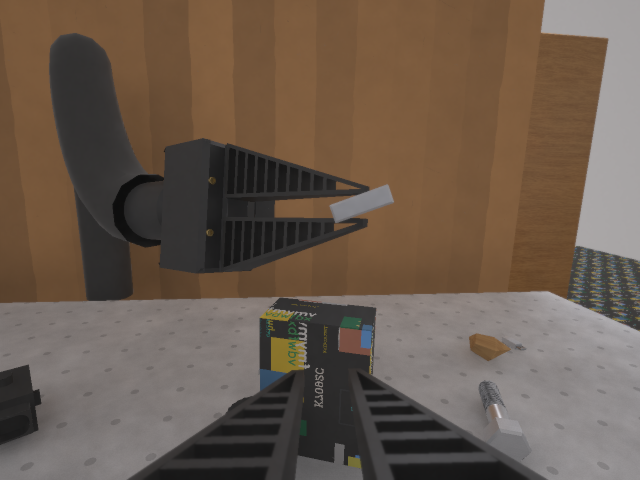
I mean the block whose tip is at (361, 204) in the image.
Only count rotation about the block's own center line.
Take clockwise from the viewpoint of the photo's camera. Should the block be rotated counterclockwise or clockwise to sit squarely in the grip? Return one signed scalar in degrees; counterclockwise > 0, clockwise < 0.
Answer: -22
